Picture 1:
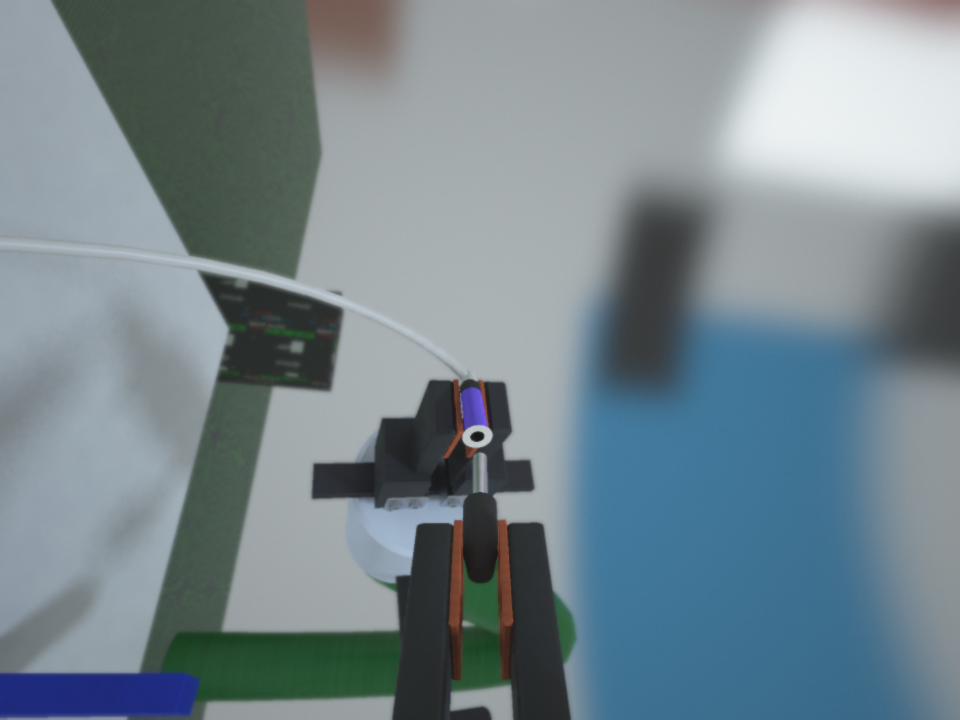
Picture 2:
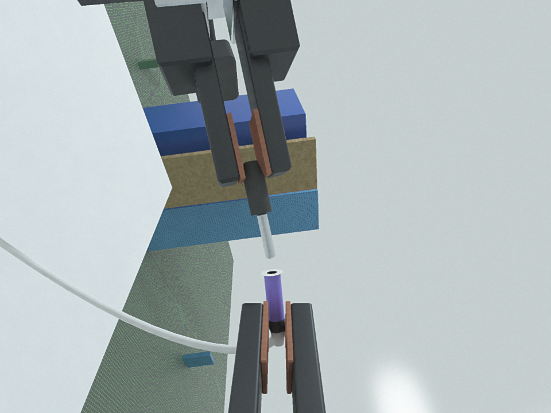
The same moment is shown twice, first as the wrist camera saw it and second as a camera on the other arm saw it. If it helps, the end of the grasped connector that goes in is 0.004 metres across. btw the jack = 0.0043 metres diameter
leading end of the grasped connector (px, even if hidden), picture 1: (479, 456)
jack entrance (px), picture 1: (477, 436)
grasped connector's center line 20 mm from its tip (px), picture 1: (480, 510)
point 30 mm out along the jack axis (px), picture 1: (490, 521)
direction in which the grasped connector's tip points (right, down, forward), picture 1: [-0.01, -0.51, 0.86]
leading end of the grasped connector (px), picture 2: (271, 257)
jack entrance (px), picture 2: (272, 272)
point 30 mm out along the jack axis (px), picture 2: (264, 198)
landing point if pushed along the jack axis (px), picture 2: (272, 273)
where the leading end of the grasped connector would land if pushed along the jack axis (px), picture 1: (477, 440)
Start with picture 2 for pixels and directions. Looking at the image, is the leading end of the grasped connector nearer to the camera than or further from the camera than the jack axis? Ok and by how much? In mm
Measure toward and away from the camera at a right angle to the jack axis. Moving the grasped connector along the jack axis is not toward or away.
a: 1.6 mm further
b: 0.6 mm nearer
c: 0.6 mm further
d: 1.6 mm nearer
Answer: d
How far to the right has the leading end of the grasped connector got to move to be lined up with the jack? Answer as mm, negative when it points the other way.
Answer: -0.2
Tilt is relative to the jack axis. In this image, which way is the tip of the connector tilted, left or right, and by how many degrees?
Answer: Right, 7 degrees
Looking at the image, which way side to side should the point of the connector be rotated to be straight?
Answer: Left
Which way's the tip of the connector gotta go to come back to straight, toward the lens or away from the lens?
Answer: Away
